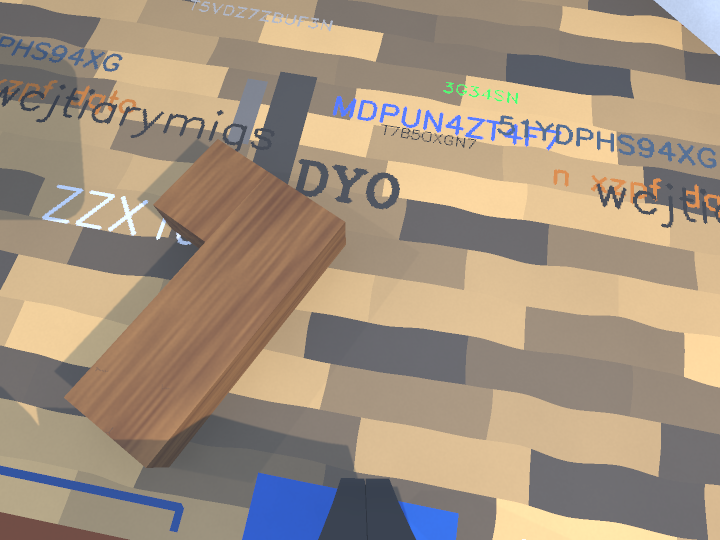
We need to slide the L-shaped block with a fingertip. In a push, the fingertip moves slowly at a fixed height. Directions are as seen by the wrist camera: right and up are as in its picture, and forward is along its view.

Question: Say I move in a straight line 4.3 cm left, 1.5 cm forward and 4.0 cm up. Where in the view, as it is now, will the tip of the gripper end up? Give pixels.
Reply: (206, 316)

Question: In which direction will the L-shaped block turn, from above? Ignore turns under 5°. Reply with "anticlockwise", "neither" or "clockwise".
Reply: clockwise
